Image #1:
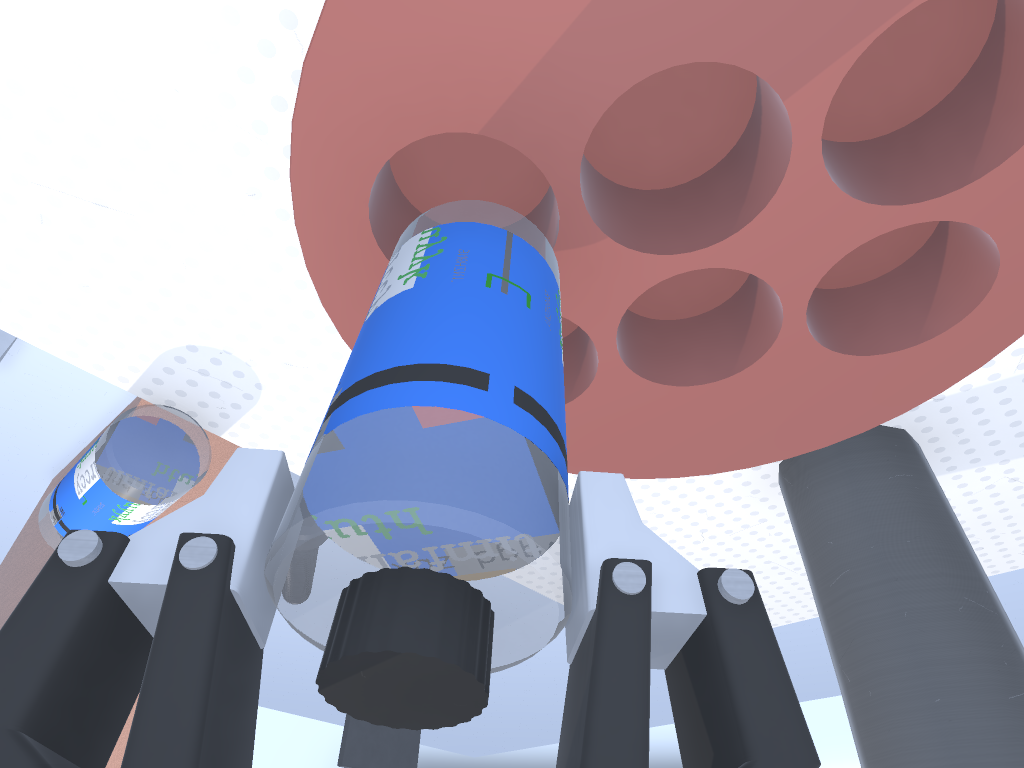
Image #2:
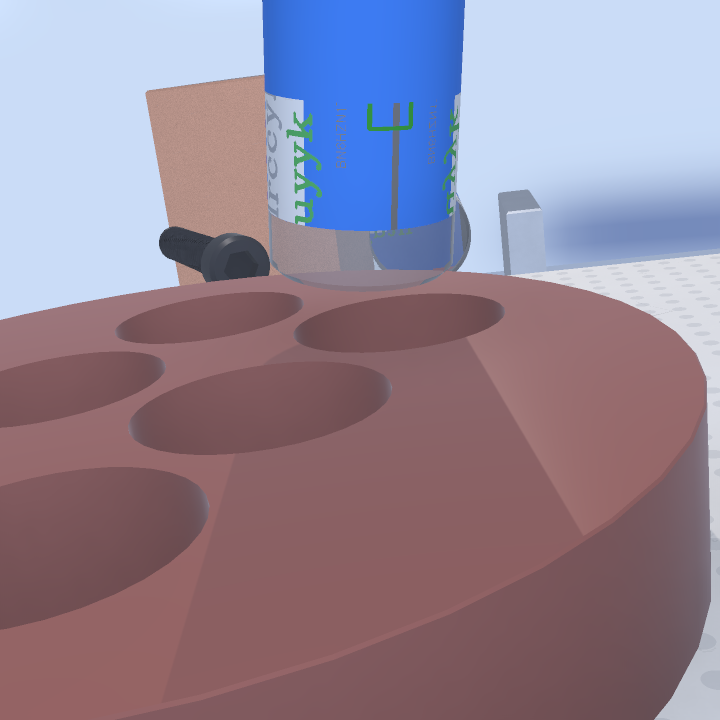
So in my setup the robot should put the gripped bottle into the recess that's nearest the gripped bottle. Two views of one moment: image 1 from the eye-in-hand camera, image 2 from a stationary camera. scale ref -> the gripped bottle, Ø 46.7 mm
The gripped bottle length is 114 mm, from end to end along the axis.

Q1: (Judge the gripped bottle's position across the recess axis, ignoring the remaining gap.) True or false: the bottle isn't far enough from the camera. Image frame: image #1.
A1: False
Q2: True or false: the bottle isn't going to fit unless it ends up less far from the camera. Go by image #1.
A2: True
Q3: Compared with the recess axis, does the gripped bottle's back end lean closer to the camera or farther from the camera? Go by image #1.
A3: Closer
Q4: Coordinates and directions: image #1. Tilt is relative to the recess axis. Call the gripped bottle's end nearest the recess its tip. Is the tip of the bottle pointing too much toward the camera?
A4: No
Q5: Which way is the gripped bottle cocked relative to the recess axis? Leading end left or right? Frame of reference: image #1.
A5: Right
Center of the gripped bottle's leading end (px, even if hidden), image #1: (476, 277)
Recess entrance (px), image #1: (464, 224)
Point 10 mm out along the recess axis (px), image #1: (461, 245)
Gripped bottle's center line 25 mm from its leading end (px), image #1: (467, 327)
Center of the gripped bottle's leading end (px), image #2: (361, 265)
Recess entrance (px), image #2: (398, 320)
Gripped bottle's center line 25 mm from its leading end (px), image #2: (362, 167)
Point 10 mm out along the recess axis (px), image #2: (394, 282)
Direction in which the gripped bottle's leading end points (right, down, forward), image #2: [-0.01, 0.92, 0.38]
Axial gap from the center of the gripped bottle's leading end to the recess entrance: 15.0 mm
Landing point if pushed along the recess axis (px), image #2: (368, 321)
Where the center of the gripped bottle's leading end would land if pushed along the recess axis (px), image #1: (478, 245)
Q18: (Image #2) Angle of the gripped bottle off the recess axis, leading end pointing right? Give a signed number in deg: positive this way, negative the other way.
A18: -7
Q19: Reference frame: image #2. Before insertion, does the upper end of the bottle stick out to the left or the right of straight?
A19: right
